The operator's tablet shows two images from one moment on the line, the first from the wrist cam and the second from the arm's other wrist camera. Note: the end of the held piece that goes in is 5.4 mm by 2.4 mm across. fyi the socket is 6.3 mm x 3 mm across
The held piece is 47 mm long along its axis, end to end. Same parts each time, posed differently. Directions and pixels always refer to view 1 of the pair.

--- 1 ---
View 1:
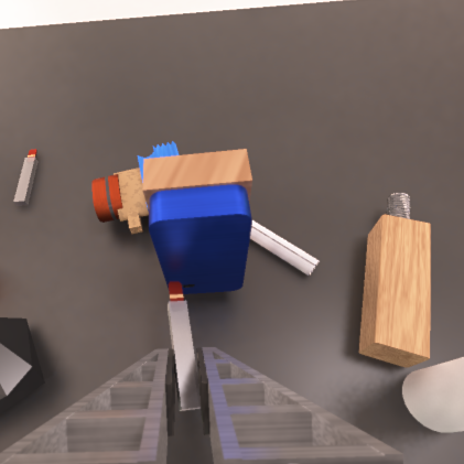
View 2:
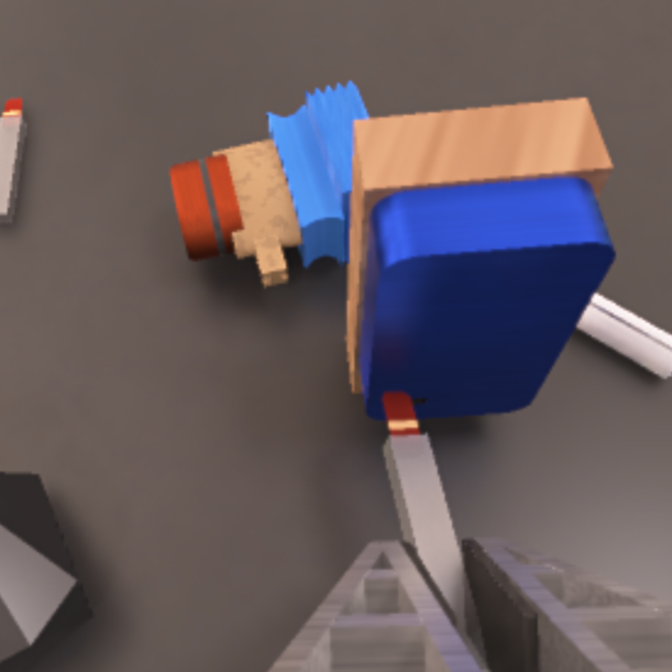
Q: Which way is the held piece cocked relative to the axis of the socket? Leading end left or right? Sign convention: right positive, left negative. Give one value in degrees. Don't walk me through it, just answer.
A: -5.7

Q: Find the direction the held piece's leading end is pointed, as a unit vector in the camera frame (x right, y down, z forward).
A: [-0.12, -0.84, 0.53]

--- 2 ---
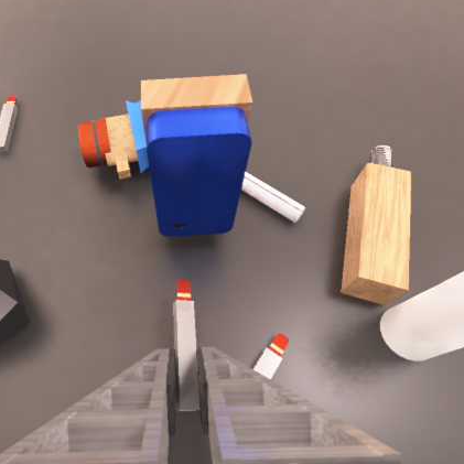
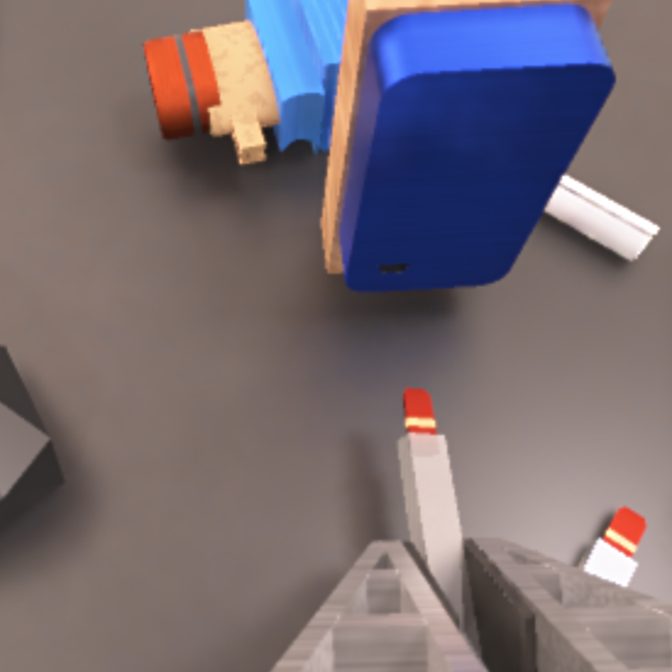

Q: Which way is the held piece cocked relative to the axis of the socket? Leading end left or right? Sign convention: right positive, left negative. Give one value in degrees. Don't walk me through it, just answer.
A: 1.0

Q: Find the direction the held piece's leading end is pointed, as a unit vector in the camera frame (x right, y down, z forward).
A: [-0.03, -0.87, 0.49]
